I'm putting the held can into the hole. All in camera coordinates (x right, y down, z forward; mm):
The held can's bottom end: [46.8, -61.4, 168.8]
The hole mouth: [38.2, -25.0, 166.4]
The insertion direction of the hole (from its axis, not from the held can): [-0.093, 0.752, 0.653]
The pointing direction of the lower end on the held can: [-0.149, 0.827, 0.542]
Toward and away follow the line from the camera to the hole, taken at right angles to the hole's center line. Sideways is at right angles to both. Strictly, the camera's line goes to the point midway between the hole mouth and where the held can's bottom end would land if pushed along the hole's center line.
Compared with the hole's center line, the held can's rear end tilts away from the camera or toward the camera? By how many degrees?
away, 8°

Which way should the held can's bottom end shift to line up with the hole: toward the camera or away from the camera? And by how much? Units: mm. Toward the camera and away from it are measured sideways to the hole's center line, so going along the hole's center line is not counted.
toward, 26 mm

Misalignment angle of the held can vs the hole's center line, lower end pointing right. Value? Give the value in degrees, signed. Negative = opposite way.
-1
